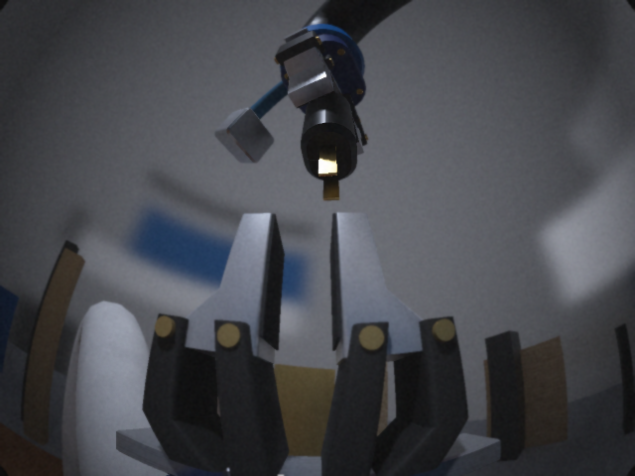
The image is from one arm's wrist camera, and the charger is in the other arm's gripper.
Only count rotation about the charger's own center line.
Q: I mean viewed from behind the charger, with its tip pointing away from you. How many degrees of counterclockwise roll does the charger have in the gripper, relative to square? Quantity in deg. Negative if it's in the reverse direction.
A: 18.5

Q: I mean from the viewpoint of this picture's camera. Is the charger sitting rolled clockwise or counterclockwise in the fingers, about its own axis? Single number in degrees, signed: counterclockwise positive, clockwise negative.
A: -18.5
